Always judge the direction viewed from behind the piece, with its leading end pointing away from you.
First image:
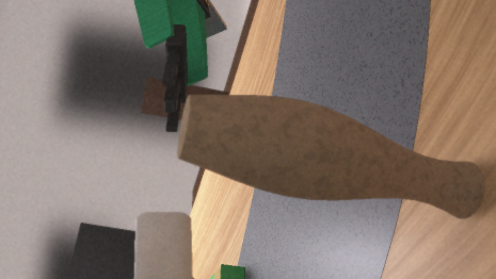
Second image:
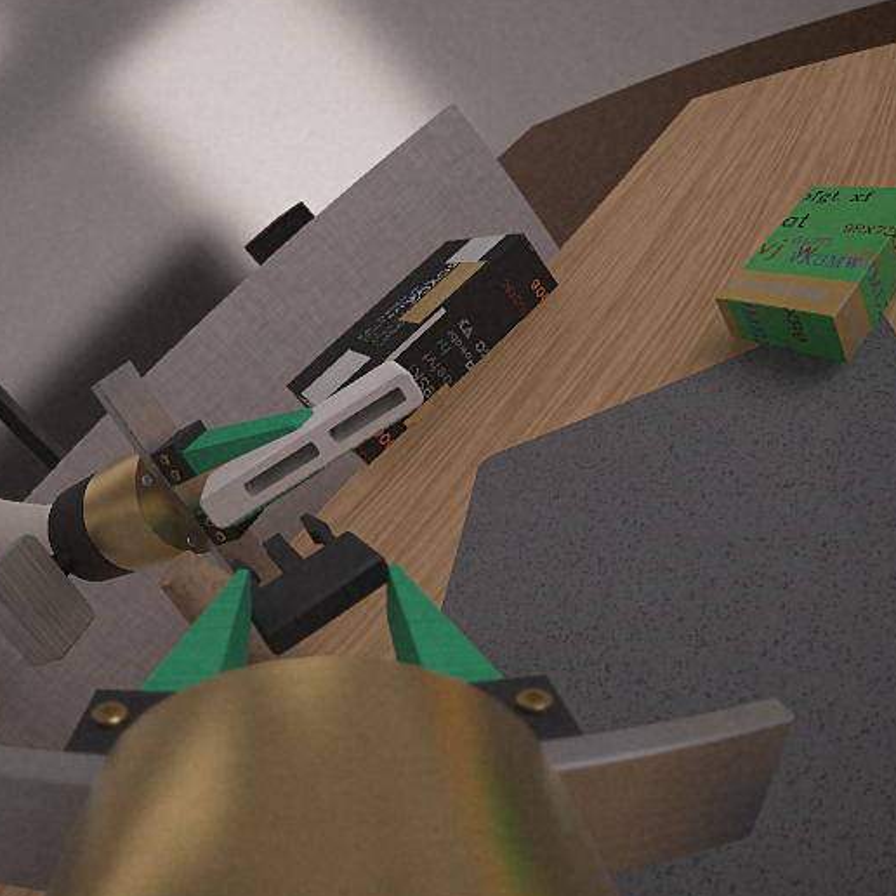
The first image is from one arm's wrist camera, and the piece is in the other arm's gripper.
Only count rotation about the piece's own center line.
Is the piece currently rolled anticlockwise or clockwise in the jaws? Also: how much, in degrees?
27 degrees anticlockwise

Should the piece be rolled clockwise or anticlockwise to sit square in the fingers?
clockwise
